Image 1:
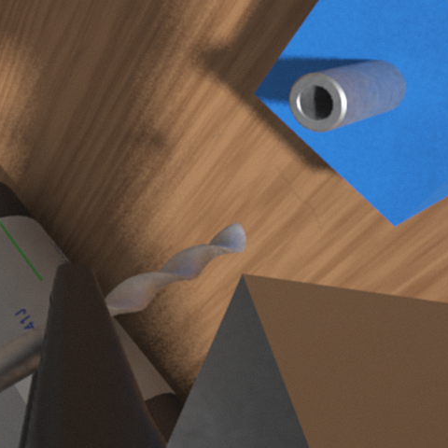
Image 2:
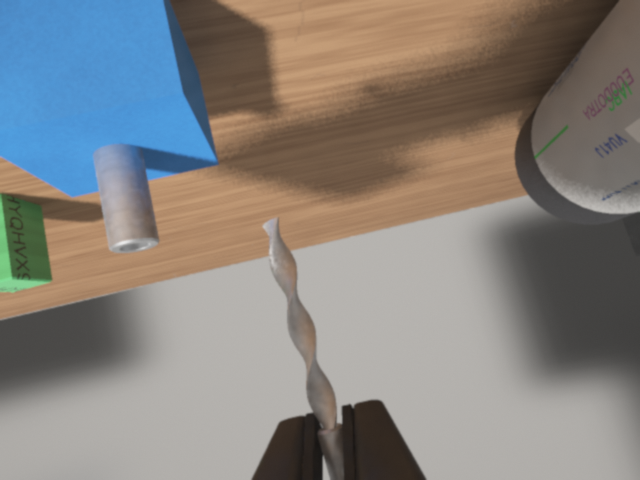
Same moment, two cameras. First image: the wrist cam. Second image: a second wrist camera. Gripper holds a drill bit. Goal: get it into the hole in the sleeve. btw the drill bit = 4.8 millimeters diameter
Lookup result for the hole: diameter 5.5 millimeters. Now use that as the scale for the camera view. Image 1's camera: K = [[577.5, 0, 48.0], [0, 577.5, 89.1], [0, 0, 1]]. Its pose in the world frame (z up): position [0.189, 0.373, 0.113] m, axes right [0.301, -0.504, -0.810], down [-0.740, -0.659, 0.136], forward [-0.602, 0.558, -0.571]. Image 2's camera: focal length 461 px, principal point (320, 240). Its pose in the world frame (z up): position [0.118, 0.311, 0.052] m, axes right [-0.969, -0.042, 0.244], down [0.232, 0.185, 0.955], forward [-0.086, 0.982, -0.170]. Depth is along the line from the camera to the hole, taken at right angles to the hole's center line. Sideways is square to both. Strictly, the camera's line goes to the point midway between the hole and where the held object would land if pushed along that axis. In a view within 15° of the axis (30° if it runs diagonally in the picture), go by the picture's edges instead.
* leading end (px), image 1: (240, 235)
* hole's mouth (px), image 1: (315, 103)
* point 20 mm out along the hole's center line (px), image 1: (233, 125)
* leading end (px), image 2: (270, 222)
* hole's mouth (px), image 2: (135, 247)
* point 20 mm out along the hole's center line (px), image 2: (154, 349)
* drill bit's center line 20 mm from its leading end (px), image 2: (300, 325)
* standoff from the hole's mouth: 3 mm
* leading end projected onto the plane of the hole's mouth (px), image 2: (267, 209)
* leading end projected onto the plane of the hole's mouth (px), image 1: (249, 231)
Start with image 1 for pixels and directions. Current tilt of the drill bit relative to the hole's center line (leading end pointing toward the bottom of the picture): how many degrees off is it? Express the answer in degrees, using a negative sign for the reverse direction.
-3.3
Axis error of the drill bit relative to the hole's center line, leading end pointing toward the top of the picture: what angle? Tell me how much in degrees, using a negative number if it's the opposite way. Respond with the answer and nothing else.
+3.3
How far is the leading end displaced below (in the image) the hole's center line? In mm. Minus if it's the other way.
+16
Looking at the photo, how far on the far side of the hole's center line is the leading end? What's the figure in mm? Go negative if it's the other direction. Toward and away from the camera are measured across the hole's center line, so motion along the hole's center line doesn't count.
+22
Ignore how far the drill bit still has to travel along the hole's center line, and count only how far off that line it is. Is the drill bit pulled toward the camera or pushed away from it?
pushed
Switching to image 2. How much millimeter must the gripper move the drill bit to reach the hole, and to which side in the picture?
26 mm to the left
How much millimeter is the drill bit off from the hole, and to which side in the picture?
26 mm to the right
